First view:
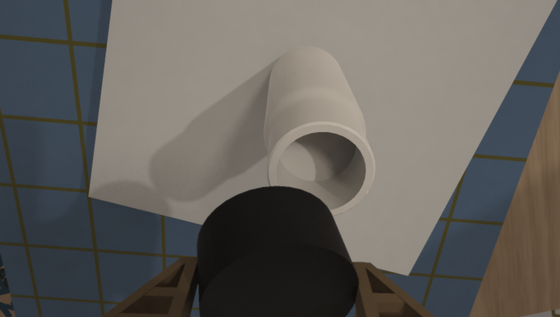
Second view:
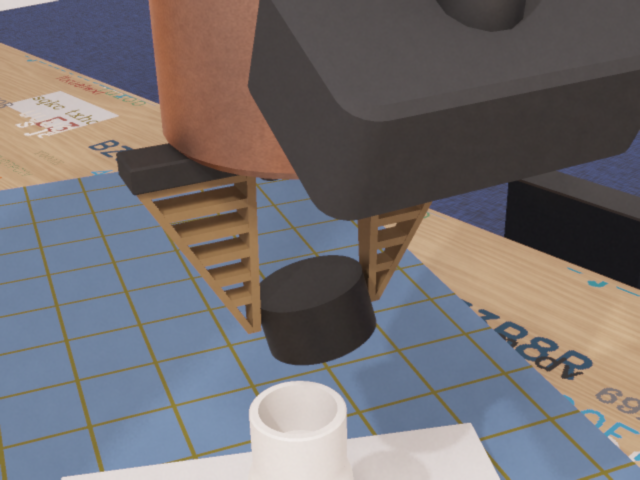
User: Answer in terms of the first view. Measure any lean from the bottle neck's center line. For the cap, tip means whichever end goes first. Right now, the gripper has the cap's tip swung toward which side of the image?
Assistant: Left
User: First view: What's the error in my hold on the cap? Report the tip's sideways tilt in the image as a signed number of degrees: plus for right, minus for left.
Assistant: -10.6°
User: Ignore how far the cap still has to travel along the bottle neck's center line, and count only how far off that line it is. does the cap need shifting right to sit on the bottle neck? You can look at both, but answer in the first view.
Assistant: yes
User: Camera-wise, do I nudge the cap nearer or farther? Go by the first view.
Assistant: nearer
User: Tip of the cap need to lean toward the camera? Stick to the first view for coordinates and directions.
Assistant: No
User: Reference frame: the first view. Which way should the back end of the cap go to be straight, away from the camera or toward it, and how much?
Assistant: Toward the camera, 9.4 degrees.
